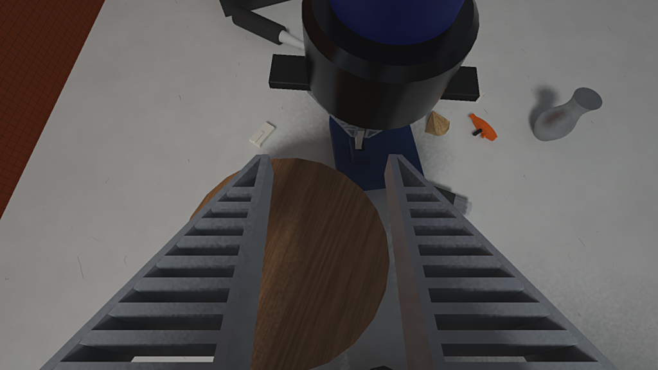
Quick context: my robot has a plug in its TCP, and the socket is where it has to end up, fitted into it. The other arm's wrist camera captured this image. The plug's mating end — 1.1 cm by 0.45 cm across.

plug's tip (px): (358, 143)
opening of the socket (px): (360, 144)
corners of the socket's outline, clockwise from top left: (356, 138), (362, 137), (365, 150), (358, 151)
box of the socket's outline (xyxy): [356, 137, 365, 151]
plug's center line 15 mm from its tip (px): (359, 131)
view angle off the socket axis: 30°
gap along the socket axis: 0.9 mm
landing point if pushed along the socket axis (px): (357, 144)
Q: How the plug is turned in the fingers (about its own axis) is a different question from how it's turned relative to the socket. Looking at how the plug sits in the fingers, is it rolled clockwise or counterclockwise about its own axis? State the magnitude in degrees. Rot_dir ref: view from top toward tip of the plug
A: counterclockwise, 2°
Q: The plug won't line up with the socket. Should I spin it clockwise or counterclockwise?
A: Spin it 9° counterclockwise.
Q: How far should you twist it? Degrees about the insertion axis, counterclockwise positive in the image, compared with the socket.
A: +9
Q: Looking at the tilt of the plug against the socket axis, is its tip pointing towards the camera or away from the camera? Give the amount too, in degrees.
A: towards, 7°
